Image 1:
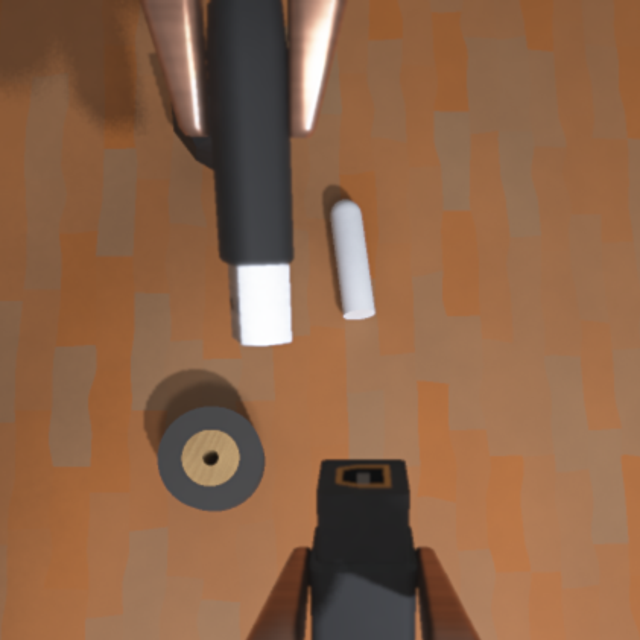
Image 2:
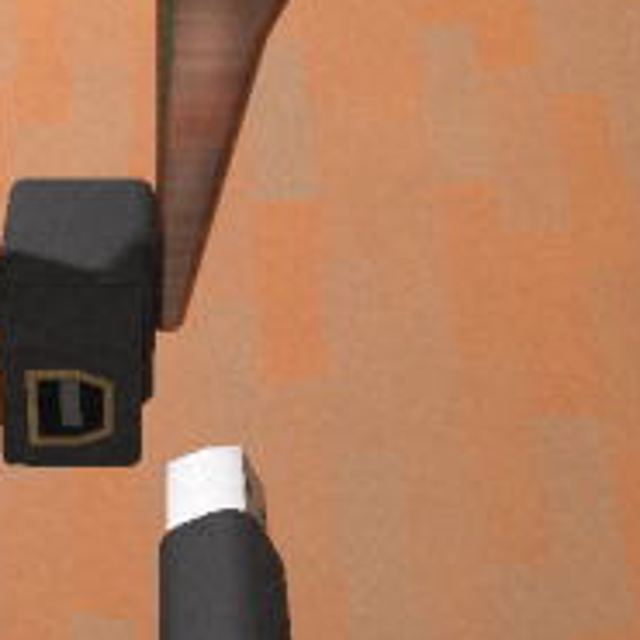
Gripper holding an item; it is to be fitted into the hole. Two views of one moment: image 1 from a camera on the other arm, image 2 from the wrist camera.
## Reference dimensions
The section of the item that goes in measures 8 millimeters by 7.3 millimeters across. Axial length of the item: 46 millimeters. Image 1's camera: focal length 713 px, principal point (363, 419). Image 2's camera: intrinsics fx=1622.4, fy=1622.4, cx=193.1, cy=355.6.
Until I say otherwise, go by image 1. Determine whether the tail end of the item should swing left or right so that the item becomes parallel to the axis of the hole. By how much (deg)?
0°
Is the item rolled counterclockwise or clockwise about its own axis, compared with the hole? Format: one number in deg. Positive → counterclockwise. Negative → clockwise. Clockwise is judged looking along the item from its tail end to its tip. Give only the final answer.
26
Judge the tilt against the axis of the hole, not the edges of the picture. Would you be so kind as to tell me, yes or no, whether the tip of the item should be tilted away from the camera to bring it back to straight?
No
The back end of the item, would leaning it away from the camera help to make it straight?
Yes
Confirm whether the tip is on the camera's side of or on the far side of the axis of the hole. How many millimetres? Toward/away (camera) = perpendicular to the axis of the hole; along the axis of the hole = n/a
Camera's side, 10 mm
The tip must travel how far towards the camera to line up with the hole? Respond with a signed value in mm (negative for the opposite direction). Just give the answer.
-10
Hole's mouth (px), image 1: (363, 475)
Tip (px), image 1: (260, 340)
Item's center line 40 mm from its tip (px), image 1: (246, 53)
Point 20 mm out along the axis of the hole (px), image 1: (363, 368)
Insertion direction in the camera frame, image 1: [0.00, 0.95, 0.30]
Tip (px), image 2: (218, 479)
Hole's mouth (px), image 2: (70, 407)
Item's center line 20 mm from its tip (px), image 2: (224, 615)
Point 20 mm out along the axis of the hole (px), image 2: (61, 518)
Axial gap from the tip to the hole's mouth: 27 mm
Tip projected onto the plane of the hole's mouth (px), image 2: (211, 328)
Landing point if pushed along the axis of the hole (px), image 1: (267, 500)
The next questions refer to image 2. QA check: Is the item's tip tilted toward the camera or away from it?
The tip is tilted 2° away from the camera.
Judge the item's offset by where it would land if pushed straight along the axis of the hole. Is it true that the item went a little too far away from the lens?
No
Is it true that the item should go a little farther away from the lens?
Yes
